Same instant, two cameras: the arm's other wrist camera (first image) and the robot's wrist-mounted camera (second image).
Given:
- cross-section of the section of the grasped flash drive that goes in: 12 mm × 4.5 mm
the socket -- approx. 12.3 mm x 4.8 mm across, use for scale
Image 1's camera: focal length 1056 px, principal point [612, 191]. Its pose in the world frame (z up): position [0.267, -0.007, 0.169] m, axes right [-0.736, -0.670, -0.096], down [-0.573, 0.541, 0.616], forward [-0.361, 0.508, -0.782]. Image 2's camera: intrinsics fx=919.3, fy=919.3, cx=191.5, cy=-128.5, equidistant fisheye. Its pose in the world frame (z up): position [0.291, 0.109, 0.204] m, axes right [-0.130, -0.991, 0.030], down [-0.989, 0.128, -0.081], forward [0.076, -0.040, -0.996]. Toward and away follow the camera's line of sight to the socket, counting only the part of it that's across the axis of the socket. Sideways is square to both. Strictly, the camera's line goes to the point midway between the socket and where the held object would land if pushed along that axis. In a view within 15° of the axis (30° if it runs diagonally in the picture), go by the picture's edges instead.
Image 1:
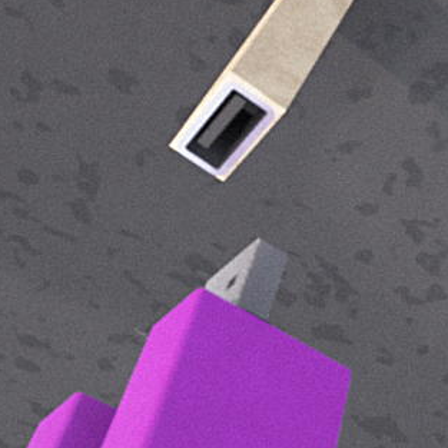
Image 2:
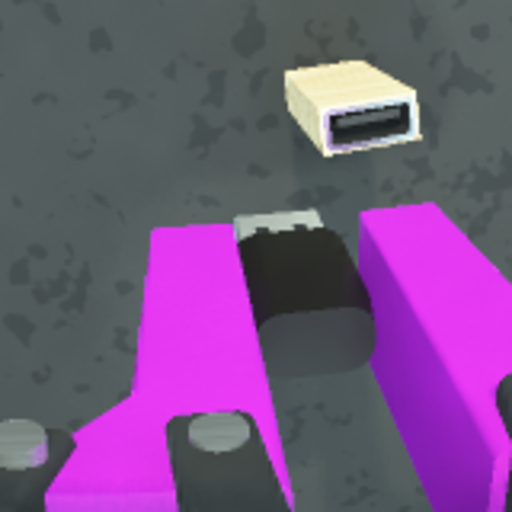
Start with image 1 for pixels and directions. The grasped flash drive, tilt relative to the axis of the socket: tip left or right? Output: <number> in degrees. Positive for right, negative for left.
-7

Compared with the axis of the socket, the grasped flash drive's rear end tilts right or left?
right

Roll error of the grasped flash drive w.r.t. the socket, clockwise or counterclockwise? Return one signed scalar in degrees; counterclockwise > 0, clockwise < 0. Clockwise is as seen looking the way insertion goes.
-4

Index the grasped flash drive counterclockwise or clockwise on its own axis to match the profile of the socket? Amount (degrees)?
counterclockwise, 4°

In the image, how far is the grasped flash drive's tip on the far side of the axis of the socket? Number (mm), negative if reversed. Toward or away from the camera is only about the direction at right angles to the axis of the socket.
17.5

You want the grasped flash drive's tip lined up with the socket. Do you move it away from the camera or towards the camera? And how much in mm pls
towards, 17.5 mm

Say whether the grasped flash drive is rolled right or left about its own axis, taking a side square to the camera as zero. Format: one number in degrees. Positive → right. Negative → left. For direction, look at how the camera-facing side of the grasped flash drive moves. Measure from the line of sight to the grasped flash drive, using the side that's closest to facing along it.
21

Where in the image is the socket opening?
[225, 130]

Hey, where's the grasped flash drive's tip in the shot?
[247, 267]

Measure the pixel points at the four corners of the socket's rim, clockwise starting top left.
[233, 87], [269, 112], [217, 171], [183, 147]

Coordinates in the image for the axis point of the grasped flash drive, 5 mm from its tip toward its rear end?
[237, 297]

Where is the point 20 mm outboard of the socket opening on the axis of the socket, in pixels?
[150, 241]

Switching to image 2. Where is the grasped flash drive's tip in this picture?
[276, 226]

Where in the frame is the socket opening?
[370, 124]

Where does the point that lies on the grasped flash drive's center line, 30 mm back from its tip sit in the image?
[309, 326]

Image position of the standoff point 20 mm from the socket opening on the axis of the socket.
[405, 153]

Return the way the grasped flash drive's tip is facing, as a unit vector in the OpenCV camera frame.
[-0.05, -0.03, 1.00]

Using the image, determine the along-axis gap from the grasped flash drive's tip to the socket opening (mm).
1.5 mm

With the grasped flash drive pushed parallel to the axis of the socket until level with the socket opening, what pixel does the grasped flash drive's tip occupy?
[274, 223]

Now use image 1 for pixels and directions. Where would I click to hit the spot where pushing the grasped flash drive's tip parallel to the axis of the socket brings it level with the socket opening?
[252, 259]

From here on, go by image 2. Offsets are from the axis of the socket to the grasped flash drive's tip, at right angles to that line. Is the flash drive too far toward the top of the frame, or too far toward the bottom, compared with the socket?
Too far toward the bottom

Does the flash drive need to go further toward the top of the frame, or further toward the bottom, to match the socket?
Further toward the top
